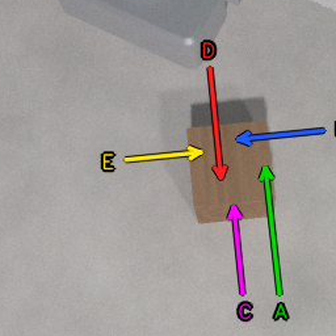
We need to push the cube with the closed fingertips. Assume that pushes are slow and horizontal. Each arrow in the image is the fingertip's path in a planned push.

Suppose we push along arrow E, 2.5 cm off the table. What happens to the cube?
It slides, and turns clockwise by about 25° (seen from above).

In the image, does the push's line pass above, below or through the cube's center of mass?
Above it
